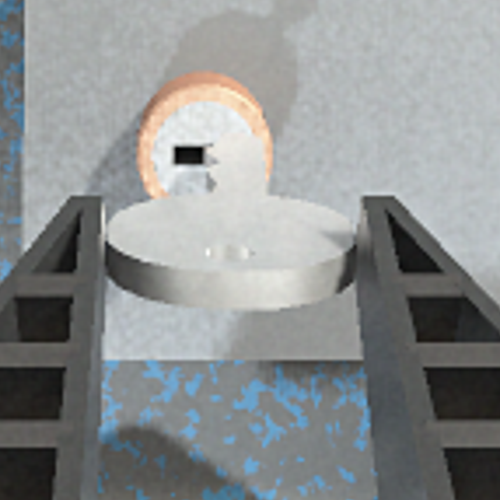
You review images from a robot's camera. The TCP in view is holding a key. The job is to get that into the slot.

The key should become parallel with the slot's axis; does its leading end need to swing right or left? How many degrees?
3° left
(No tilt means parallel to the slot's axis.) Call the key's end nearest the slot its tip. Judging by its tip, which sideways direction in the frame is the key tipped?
Right
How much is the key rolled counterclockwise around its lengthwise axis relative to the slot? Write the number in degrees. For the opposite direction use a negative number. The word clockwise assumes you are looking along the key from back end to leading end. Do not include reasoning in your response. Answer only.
0
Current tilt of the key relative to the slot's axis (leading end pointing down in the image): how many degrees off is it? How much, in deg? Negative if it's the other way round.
0
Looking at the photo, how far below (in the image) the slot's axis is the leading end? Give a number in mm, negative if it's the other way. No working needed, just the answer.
-2.8
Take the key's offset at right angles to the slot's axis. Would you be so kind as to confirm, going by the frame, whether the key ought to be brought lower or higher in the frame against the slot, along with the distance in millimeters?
Lower, 2.8 mm
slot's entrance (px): [205, 155]
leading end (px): [232, 140]
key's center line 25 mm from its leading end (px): [231, 197]
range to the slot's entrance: 15.8 cm
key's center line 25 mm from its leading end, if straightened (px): [244, 198]
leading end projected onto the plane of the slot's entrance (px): [230, 132]
